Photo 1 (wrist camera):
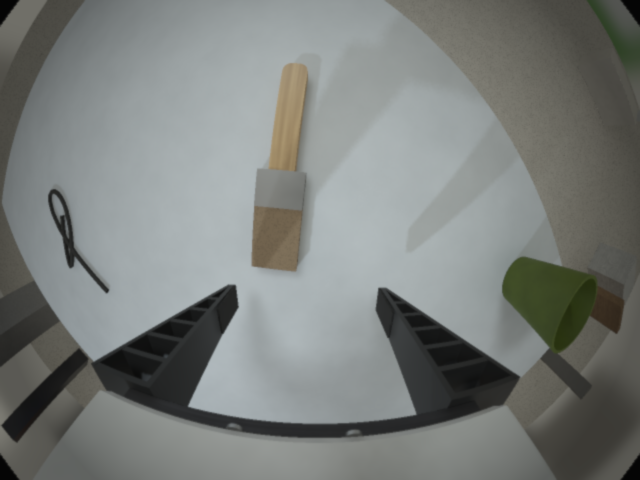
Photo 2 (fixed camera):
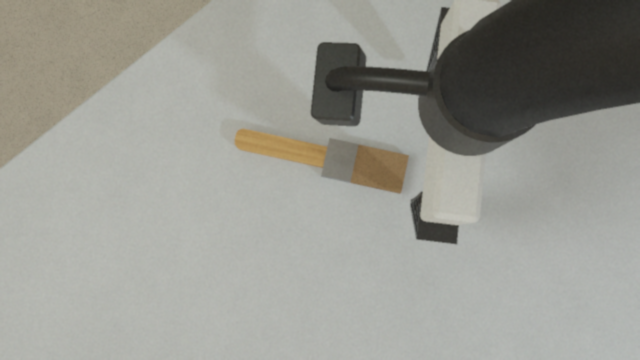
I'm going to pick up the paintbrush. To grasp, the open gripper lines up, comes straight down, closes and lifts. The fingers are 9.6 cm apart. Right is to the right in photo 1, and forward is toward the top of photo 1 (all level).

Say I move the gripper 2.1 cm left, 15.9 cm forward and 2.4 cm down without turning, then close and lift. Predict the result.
It's held firmly, and lifts cleanly.

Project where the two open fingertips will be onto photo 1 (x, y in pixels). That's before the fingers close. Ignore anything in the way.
(215, 80) and (343, 73)
